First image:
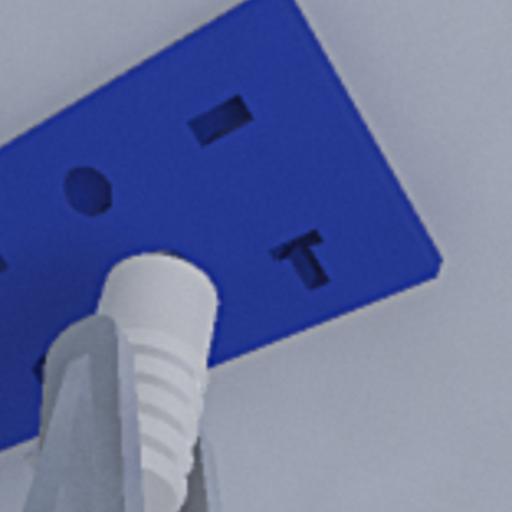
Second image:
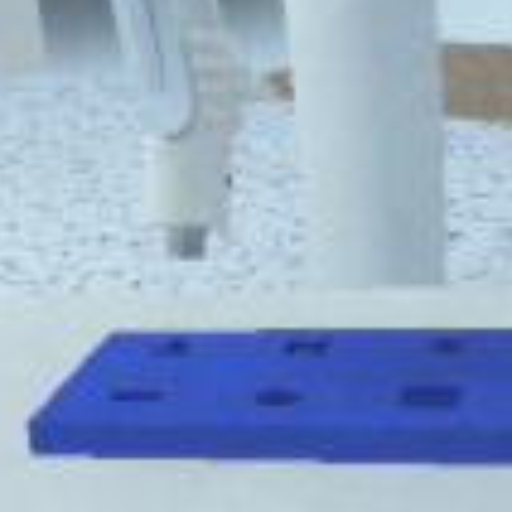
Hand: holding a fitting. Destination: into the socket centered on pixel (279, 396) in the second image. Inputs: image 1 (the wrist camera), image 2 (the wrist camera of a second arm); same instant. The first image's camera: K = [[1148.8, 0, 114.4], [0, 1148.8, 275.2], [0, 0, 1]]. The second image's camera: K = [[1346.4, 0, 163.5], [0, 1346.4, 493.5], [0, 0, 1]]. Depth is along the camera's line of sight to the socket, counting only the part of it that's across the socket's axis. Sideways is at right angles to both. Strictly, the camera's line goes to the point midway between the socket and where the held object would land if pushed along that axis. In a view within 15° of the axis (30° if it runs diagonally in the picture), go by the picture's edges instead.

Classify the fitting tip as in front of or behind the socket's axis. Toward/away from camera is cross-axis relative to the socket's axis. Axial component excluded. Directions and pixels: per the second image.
Behind
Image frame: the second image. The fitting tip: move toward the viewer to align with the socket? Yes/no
Yes
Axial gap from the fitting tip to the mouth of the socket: 24 mm
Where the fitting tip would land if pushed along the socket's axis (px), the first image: [215, 207]
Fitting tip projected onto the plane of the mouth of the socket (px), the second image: [196, 372]
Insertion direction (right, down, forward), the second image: [0.11, 0.90, 0.43]
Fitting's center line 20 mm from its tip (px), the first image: [143, 366]
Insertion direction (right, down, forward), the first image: [0.37, -0.43, 0.83]
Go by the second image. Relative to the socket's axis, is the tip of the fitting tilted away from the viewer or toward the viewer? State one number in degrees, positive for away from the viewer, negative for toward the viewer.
-18
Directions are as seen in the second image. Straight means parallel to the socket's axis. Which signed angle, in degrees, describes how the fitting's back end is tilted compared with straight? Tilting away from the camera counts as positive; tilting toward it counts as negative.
+18°
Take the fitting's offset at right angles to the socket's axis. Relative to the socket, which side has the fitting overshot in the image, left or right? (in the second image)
Left
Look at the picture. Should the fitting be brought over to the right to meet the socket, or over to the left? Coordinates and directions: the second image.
right
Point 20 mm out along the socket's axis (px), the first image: [38, 238]
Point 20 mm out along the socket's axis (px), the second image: [271, 296]
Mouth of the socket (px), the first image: [87, 192]
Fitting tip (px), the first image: [167, 267]
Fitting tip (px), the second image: [185, 258]
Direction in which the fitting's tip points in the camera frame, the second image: [-0.03, 0.99, 0.13]
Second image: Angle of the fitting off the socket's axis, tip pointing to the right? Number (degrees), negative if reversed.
-7
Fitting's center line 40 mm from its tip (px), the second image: [191, 48]
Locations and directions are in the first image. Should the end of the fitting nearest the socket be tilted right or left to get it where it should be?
right
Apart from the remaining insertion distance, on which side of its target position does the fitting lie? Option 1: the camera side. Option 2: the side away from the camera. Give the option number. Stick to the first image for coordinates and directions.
1
